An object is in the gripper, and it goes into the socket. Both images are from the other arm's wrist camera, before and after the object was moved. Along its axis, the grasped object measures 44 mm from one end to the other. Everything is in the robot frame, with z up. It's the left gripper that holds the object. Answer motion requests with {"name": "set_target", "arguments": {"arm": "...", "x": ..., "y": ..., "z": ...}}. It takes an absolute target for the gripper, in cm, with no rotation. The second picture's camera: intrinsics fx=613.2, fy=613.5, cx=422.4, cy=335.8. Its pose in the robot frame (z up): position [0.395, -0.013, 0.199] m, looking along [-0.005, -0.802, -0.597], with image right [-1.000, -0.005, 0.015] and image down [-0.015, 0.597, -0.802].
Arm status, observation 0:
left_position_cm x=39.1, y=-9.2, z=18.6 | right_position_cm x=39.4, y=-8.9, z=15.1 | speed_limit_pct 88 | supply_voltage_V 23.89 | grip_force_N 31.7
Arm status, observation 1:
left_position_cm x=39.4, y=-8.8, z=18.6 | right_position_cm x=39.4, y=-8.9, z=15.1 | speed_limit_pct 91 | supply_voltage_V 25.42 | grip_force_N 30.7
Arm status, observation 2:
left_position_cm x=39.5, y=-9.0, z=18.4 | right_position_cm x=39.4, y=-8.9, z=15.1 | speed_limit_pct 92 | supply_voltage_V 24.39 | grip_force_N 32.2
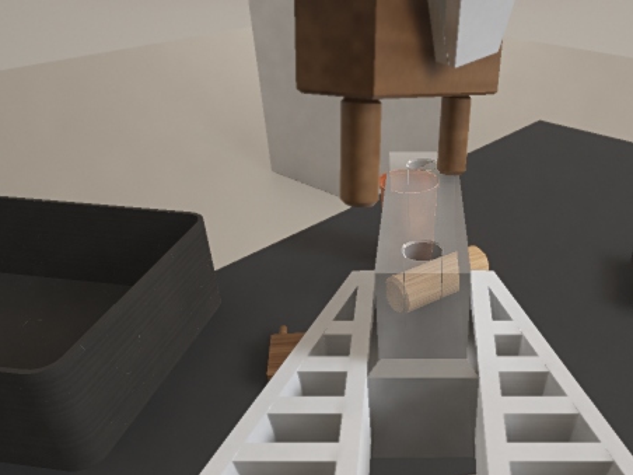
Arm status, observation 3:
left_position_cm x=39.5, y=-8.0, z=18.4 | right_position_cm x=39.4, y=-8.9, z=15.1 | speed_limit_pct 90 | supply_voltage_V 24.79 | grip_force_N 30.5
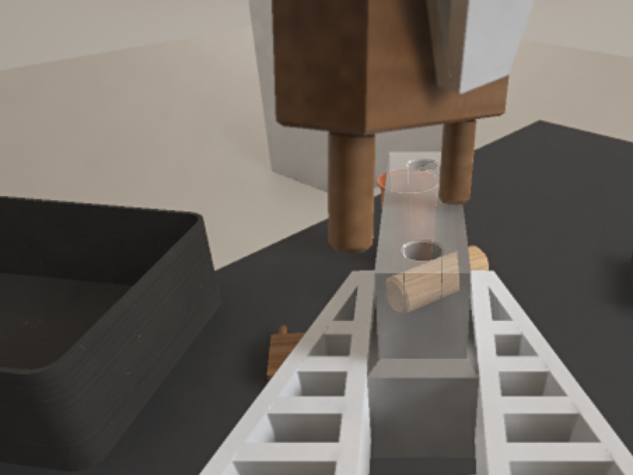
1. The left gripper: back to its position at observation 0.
{"name": "set_target", "arguments": {"arm": "left", "x": 39.1, "y": -9.2, "z": 18.6}}

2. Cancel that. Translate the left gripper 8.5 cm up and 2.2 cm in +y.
{"name": "set_target", "arguments": {"arm": "left", "x": 39.5, "y": -5.8, "z": 26.9}}
